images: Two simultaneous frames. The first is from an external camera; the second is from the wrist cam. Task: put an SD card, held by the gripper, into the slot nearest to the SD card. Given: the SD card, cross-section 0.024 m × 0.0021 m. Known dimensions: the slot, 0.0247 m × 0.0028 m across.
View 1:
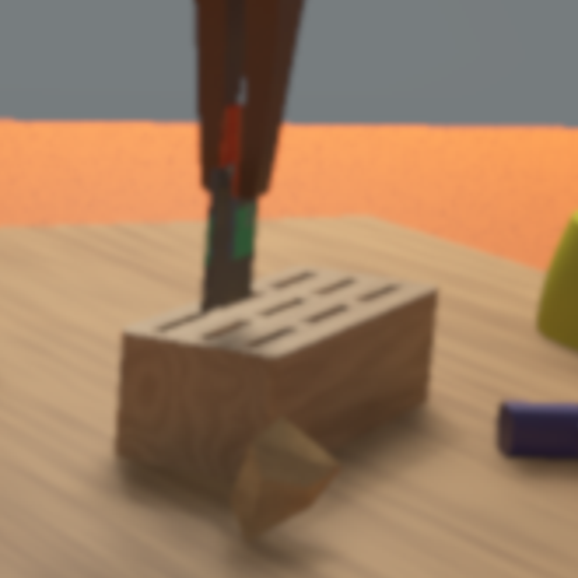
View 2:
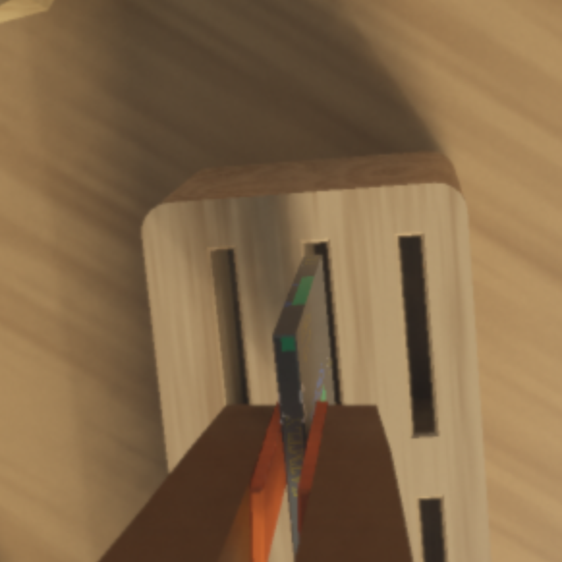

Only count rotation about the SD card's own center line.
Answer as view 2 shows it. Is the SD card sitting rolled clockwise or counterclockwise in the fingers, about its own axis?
counterclockwise
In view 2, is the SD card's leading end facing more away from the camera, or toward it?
away
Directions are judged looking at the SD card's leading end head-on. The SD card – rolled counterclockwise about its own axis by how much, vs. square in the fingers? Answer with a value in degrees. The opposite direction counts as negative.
-4
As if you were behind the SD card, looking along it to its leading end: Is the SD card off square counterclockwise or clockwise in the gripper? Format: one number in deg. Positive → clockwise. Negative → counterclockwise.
-4
